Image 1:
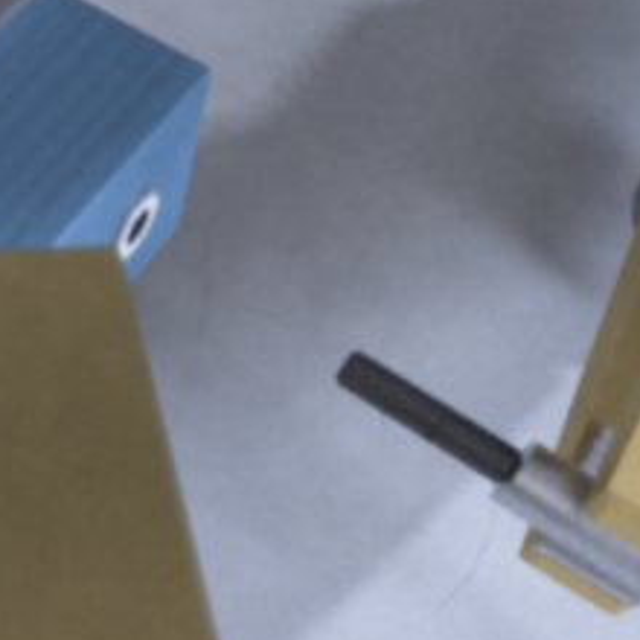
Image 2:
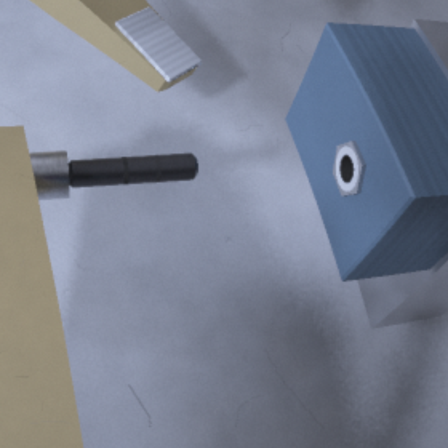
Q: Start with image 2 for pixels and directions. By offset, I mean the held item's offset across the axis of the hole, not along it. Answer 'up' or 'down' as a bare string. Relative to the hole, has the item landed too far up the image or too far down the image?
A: up
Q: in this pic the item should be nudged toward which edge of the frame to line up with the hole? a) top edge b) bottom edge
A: b
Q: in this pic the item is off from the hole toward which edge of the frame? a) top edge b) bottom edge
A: a
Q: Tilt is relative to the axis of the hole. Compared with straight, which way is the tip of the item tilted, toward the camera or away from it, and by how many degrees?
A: Toward the camera, 2°
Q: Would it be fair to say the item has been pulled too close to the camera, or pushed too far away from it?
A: pushed
